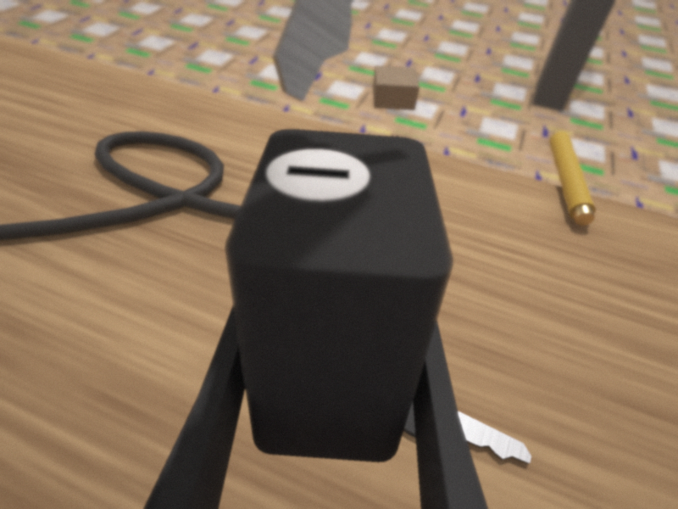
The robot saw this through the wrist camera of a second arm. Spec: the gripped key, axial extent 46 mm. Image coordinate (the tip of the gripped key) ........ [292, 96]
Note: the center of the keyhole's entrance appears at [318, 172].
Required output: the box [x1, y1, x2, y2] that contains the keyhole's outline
[285, 165, 349, 179]
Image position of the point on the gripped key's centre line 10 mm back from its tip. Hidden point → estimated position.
[325, 17]
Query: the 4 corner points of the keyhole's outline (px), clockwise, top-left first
[288, 165], [349, 170], [349, 179], [285, 175]
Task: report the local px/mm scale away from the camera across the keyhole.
3.6
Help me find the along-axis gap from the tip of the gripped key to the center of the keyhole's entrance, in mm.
9.3 mm
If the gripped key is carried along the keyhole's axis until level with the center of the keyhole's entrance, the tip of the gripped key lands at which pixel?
[293, 163]
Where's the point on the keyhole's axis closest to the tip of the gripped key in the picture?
[320, 104]
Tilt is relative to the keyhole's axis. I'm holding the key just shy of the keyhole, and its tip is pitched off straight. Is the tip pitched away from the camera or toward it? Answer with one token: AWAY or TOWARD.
TOWARD
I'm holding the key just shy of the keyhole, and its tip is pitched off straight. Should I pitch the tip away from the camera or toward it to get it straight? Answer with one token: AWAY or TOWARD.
AWAY
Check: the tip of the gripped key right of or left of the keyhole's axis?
left
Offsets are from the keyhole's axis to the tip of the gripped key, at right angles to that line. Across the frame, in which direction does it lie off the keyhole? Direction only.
left
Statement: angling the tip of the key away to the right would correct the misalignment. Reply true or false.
true
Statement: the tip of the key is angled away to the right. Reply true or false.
false
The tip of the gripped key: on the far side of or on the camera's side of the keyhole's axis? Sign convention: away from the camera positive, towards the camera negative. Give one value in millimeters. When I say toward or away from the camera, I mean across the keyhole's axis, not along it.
2.3
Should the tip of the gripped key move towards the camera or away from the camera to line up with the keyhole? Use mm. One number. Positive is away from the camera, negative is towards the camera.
-2.3
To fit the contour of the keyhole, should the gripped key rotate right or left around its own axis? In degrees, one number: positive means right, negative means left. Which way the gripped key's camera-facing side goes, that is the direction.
-22.7
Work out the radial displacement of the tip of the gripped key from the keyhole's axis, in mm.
4.1 mm
